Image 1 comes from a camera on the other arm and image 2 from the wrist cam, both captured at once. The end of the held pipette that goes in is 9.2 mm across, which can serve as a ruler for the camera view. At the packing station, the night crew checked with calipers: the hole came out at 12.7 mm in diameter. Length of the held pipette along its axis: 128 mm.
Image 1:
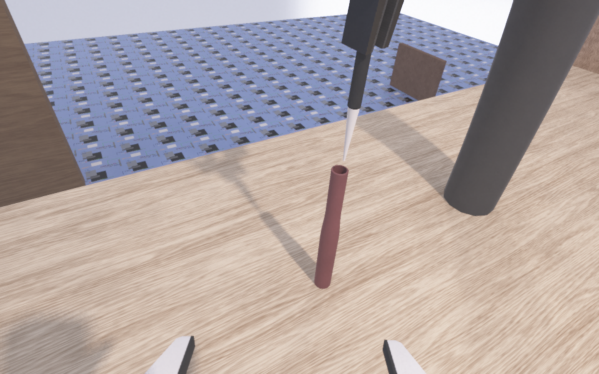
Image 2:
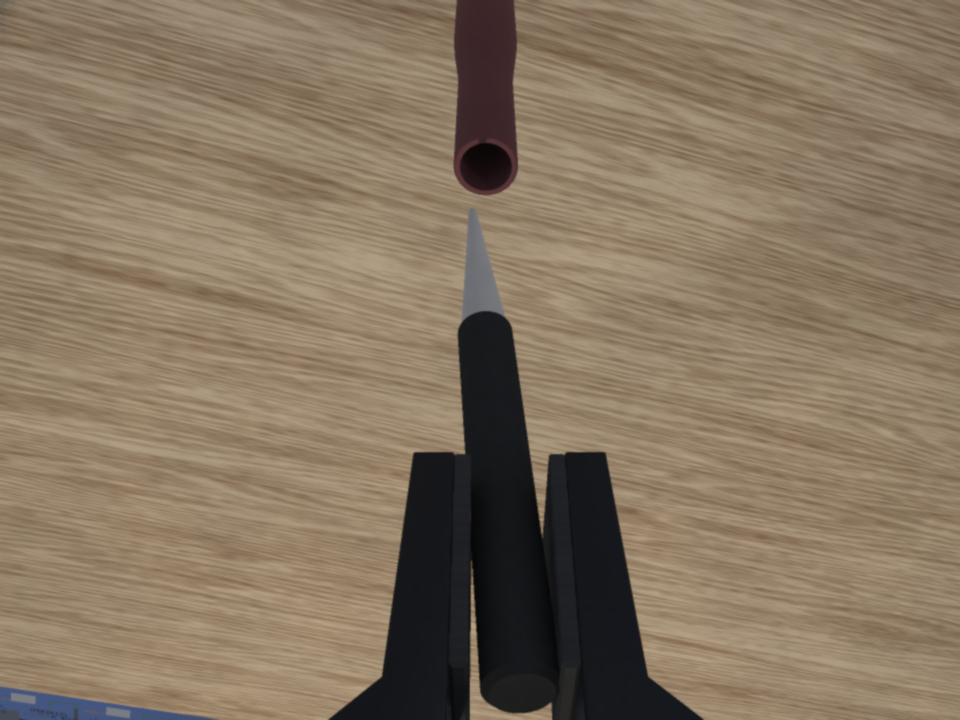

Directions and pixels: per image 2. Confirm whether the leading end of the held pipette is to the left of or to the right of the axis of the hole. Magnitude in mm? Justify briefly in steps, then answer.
Tip at [472, 211], hole at [485, 167]
Gap along the axis ≈ 13.8 mm
Pushed straight in, it lands at [472, 184]
Its miss has a component of 12.8 px to the left
Scale that way ≈ 4.09 px/mm
Offset = 12.8 / 4.09 = 3.1 mm
Answer: Left, 3.1 mm

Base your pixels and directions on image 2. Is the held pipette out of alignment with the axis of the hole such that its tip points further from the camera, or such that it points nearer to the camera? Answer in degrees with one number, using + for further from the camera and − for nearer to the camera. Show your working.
Tip at [472, 211]
50 mm back along its center line: [485, 335]
If it were straight, that would be at [469, 338]
The difference has a component of 3.1 px nearer to the camera
At about 4.18 px/mm, that's 3.1 / 4.18 = 0.7 mm
Its tail end leans asin(0.7 / 50) = 1° that way, so its tip points further from the camera
Answer: 1

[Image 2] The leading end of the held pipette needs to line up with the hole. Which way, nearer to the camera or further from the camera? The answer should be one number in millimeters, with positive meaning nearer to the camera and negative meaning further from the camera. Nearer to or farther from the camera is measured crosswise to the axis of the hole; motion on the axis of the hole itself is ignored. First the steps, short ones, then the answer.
Image 2: tip at [472, 211], hole at [485, 167]
Image 1: tip at [343, 160], hole at [339, 169]
Let g be the gap along the axis, d the offset away from image 2's camera, and s the offset to the right in image 2
s ≈ -3.1 mm
In image 2 it looks 10.1 mm out along the axis: 0.44 g + 0.9 d + 0.01 s = 10.1
In image 1 it looks 8.2 mm out along the axis: 0.81 g - 0.32 d + 0.49 s = 8.2
Solving: g = 13.8 mm, d = 4.5 mm
Answer: 4.5
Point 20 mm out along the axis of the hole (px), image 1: [342, 150]
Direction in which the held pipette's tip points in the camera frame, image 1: [-0.08, 0.80, 0.59]
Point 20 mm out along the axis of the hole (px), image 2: [486, 207]
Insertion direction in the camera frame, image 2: [0.00, -0.62, 0.79]
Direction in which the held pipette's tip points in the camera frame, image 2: [-0.06, -0.61, 0.79]
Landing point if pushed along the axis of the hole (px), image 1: [341, 173]
